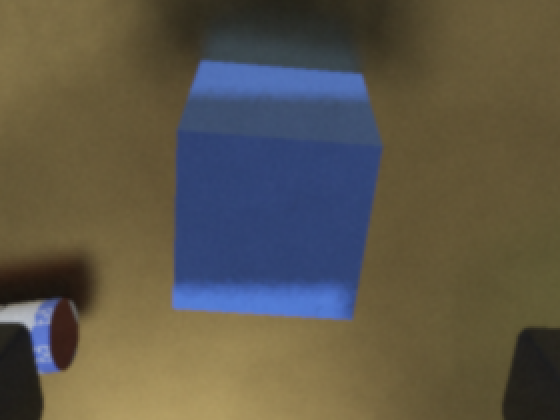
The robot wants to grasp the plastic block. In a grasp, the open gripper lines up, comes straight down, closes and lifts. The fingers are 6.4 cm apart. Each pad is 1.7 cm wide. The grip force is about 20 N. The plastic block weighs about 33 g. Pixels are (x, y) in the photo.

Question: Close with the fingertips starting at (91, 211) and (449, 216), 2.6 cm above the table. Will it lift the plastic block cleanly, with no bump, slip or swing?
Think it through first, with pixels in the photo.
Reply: Way in: clear.
The fingers overlap it by 0.4 cm from their tips.
Width at the pads: 3.4 cm
Once gripped, the pads press on it head-on.
Weight: about 33 g
Center of mass: (273, 184), 0.1 cm horizontally from the middle of where it's gripped
The pads can hold that.
Answer: Yes.
